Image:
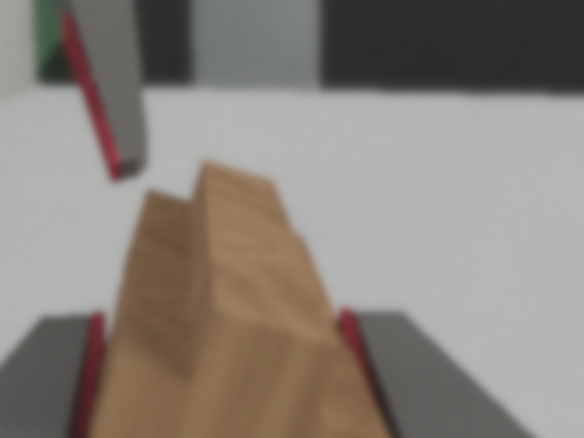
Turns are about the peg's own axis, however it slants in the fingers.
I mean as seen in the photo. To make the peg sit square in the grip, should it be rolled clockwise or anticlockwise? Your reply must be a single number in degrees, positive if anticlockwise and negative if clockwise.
18
